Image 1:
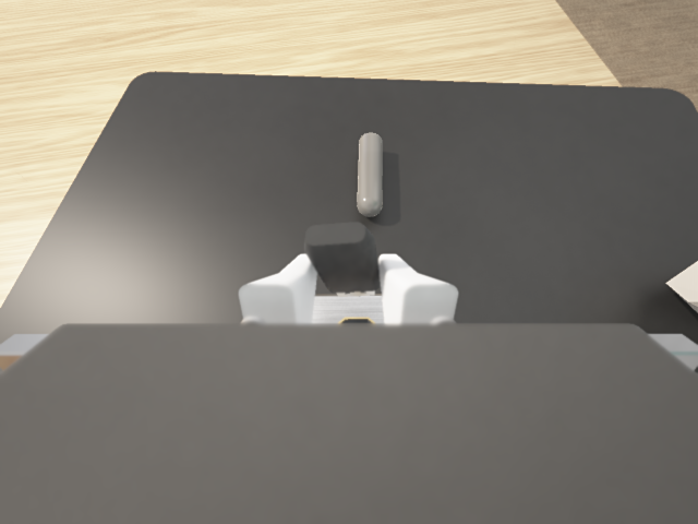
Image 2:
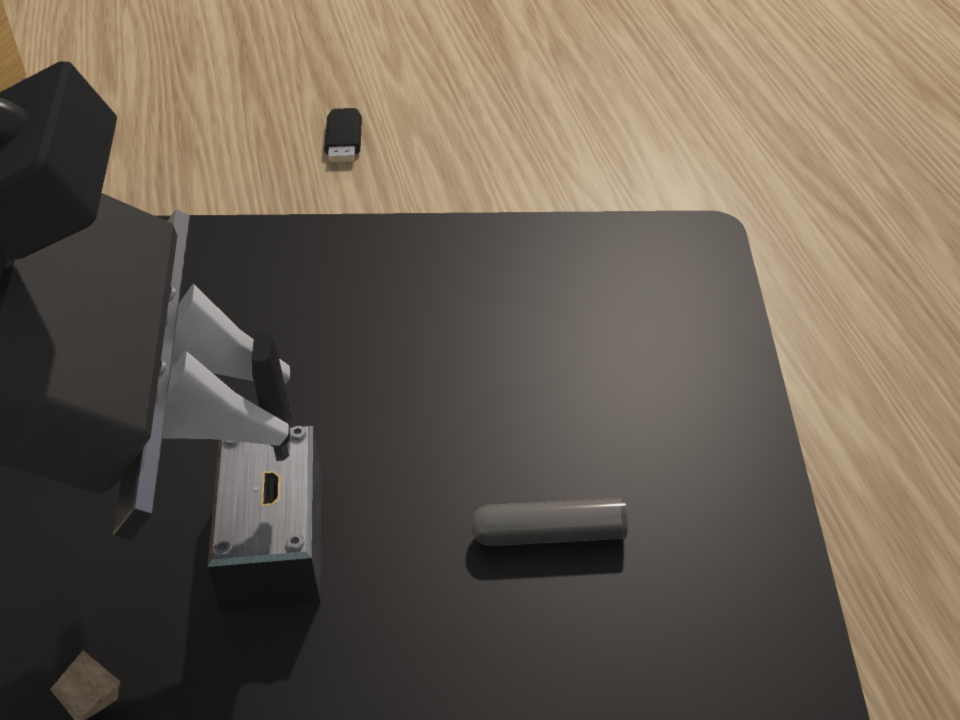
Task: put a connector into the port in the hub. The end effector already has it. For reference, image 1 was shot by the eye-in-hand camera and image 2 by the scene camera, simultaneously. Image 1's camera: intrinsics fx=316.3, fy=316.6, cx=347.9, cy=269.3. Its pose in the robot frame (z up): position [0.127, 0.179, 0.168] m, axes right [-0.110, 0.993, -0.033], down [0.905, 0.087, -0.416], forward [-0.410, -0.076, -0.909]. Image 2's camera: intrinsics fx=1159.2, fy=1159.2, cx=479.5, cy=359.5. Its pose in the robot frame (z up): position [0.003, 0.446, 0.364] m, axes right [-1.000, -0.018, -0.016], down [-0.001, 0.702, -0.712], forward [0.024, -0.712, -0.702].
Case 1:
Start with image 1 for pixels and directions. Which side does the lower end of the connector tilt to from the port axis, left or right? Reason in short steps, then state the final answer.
Lower end at [356, 290]
30 mm back along its center line: [344, 258]
If it were straight, that would be at [355, 255]
The difference has a component of 11.3 px left
At about 3.29 px/mm, that's 11.3 / 3.29 = 3.4 mm
Its upper end leans asin(3.4 / 30) = 7° that way, so its lower end points right
Answer: Right

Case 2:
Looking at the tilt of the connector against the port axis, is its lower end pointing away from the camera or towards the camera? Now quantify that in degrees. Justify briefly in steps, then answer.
If it were straight, the connector would be seen about 21° from end-on
It's seen about 20° from end-on
Its upper end leans 21 - 20 = 1° towards the camera, so its lower end points away from the camera
Answer: Away, 1 degree

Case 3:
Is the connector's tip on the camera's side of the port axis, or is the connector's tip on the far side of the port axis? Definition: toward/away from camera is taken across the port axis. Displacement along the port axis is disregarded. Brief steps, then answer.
Image 1: lower end at [356, 290], port at [356, 324]
Image 2: lower end at [283, 447], port at [271, 487]
Let g be the gap along the axis, d the offset away from image 1's camera, and s the offset to the right in image 1
s ≈ 0.4 mm
In image 1 it looks 13.0 mm out along the axis: 0.25 g + 0.97 d - 0.01 s = 13.0
In image 2 it looks 12.9 mm out along the axis: 0.65 g - 0.14 d - 0.75 s = 12.9
Solving: g = 22.0 mm, d = 7.7 mm
Answer: Far side

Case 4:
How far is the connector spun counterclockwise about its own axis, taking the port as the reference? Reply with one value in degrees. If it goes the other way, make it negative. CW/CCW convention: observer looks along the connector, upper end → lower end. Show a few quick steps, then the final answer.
Across its lower end, its midline runs from [338, 291] to [374, 289]
Matched to the port, that would run from [338, 291] to [374, 289]
So it's rolled about 0°
Answer: 0
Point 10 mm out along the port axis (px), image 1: [356, 318]
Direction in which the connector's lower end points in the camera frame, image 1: [0.15, 0.38, 0.91]
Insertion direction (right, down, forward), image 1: [0.03, 0.42, 0.91]
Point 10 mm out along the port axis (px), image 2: [267, 470]
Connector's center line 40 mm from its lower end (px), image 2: [264, 360]
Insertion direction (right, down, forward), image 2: [0.02, 0.71, 0.70]
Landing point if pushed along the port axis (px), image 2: [291, 486]
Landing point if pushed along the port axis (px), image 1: [357, 308]

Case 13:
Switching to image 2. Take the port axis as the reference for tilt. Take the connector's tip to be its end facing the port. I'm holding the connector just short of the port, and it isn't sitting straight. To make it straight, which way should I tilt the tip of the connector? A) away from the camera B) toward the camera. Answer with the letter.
A

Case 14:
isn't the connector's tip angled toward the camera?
yes
